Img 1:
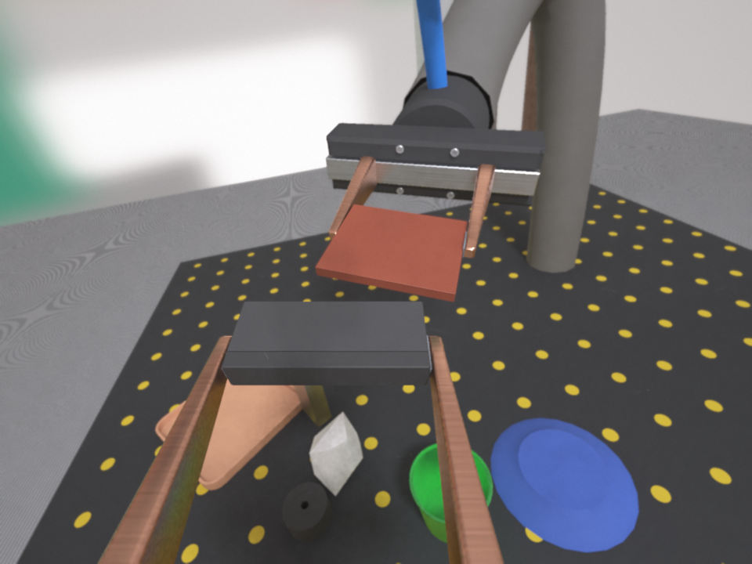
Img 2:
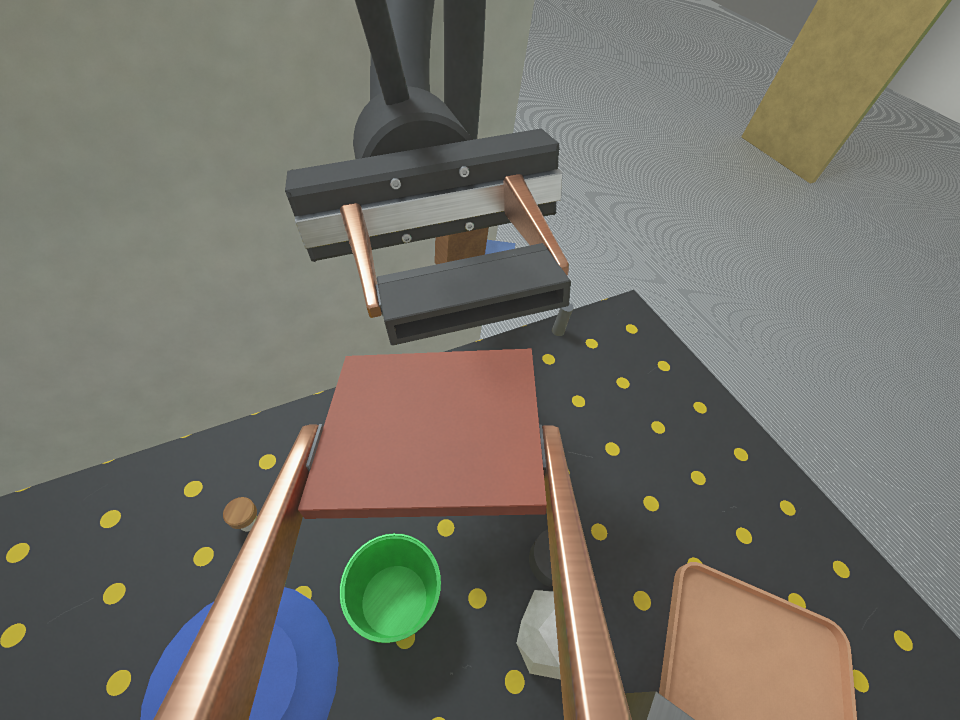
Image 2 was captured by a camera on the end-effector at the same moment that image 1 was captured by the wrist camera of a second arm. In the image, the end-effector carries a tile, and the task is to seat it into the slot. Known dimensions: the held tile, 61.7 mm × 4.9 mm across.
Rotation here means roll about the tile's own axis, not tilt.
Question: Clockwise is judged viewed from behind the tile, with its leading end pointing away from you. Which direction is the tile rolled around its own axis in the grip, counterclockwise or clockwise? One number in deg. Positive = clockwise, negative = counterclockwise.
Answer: -3
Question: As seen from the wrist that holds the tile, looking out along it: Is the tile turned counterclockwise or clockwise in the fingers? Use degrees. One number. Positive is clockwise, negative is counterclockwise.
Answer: -3
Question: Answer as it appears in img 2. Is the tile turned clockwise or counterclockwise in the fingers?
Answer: counterclockwise
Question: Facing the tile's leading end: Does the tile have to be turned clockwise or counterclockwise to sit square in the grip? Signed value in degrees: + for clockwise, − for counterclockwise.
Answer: -3
